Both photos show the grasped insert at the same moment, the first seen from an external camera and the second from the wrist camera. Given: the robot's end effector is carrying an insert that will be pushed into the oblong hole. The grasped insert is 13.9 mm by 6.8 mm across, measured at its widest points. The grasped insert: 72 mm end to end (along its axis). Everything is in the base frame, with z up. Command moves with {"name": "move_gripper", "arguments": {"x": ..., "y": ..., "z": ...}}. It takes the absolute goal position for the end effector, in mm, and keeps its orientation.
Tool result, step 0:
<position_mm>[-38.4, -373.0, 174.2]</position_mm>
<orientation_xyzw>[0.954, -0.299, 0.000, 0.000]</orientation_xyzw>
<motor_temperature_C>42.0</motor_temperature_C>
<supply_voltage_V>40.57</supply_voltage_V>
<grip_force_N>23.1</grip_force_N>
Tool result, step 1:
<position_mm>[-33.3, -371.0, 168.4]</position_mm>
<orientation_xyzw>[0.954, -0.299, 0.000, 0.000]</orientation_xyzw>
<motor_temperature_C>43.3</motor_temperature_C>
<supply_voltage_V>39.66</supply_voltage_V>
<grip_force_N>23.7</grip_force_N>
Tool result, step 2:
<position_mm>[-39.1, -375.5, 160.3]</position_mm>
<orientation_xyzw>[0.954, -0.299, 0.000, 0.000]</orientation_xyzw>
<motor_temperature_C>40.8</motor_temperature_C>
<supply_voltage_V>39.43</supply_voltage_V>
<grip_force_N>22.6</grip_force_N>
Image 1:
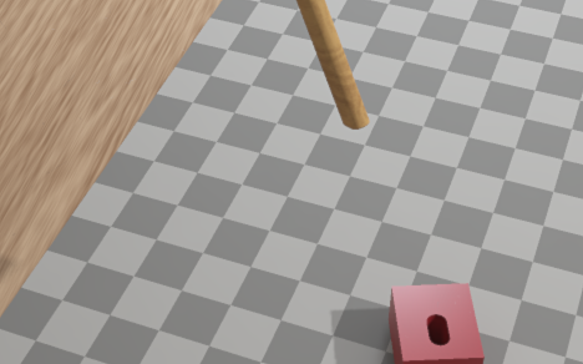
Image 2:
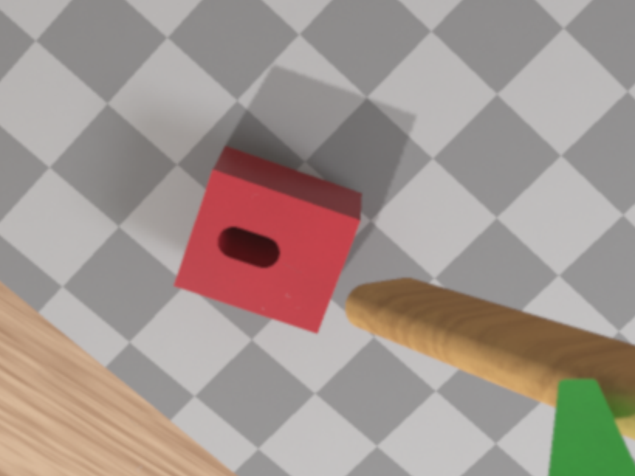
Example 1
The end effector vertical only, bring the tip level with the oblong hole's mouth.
{"name": "move_gripper", "arguments": {"x": -39.1, "y": -375.5, "z": 72.2}}
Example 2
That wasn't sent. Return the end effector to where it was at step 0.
{"name": "move_gripper", "arguments": {"x": -38.4, "y": -373.0, "z": 174.2}}
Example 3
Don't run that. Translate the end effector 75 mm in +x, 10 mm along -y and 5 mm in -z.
{"name": "move_gripper", "arguments": {"x": 35.9, "y": -385.5, "z": 155.3}}
